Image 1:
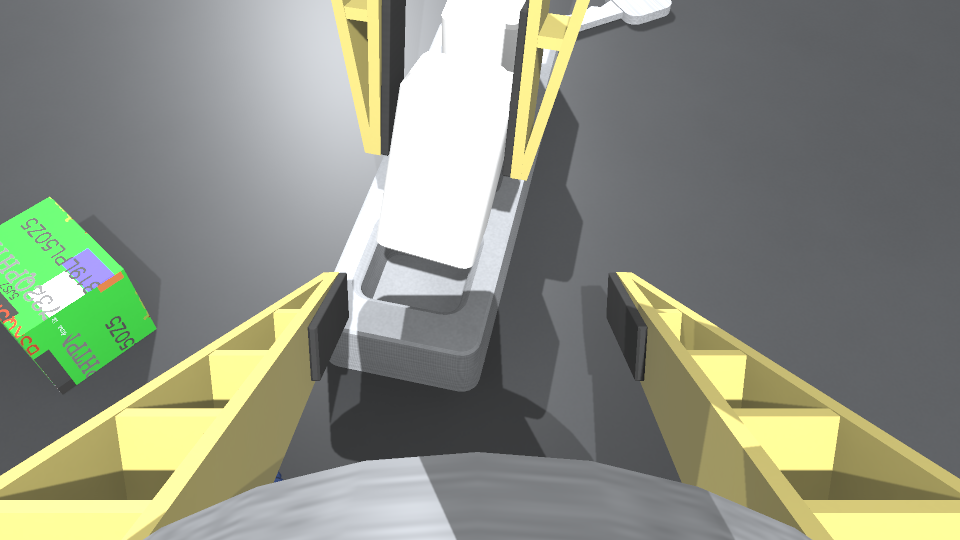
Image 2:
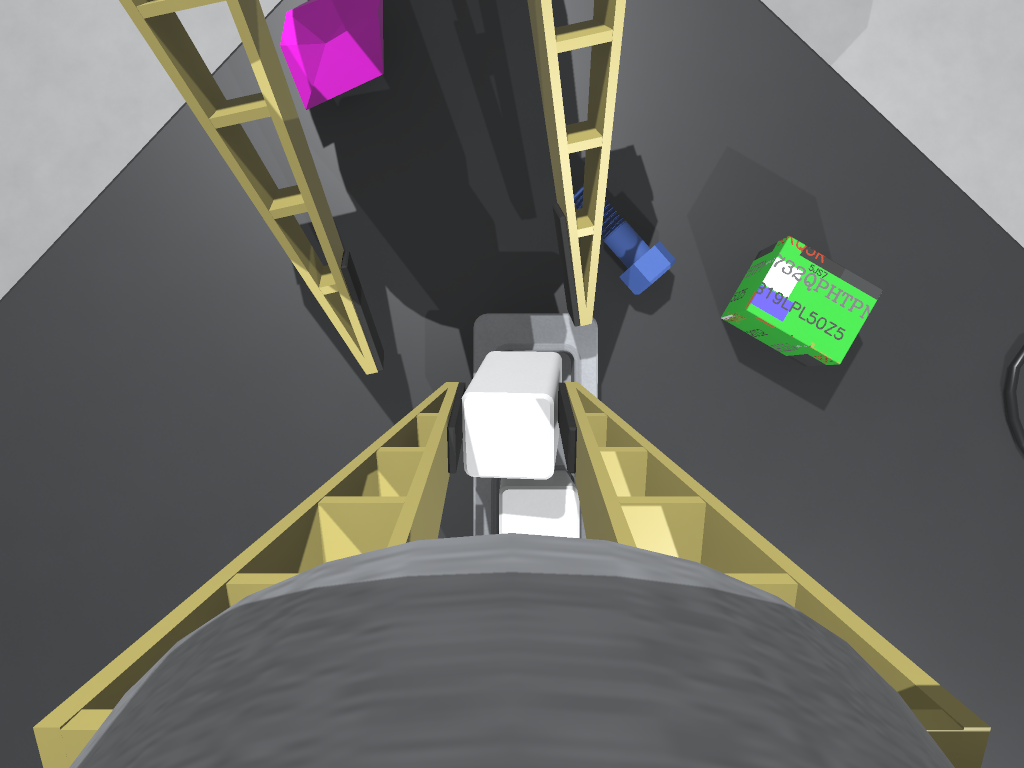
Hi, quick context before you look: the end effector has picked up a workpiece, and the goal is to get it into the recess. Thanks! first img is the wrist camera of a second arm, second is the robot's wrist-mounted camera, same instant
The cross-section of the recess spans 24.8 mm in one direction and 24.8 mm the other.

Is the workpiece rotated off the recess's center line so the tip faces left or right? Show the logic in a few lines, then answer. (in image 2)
Tip at (524, 387)
30 mm back along its center line: (512, 423)
If it were straight, that would be at (526, 388)
The difference has a component of 14.2 px left
At about 3.89 px/mm, that's 14.2 / 3.89 = 3.7 mm
Its back end leans asin(3.7 / 30) = 7° that way, so its tip points right
So: Right
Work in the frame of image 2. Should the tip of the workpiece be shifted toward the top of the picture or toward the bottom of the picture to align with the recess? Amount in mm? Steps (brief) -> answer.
Tip at (524, 387), recess at (536, 388)
Gap along the axis ≈ 12.0 mm
Pushed straight in, it lands at (523, 387)
Its miss has a component of 1.8 px toward the top of the picture
Scale that way ≈ 3.14 px/mm
Offset = 1.8 / 3.14 = 0.6 mm
So: Down, 0.6 mm
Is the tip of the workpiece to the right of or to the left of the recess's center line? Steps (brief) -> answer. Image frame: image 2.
Tip at (524, 387), recess at (536, 388)
Gap along the axis ≈ 12.0 mm
Pushed straight in, it lands at (523, 387)
Its miss has a component of 12.7 px left
Scale that way ≈ 3.14 px/mm
Offset = 12.7 / 3.14 = 4.0 mm
So: Left
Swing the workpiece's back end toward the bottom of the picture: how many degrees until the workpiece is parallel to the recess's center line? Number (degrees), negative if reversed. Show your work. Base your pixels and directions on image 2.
Tip at (524, 387)
30 mm back along its center line: (512, 423)
If it were straight, that would be at (526, 388)
The difference has a component of 36.0 px toward the bottom of the picture
At about 3.89 px/mm, that's 36.0 / 3.89 = 9.3 mm
Its back end leans asin(9.3 / 30) = 18° that way, so its tip points toward the top of the picture
So: -18
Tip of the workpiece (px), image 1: (433, 234)
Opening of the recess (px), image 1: (419, 261)
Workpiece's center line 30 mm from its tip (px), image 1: (456, 119)
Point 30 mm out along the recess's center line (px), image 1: (413, 175)
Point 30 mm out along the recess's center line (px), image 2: (540, 389)
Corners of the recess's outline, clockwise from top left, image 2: (497, 349), (575, 349), (575, 427), (497, 427)
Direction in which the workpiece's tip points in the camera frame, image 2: [0.12, -0.31, 0.94]
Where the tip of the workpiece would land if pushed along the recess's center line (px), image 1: (434, 265)
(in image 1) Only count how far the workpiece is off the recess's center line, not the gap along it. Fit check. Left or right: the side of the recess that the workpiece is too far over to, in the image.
Right
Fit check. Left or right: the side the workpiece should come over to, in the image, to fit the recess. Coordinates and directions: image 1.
Left
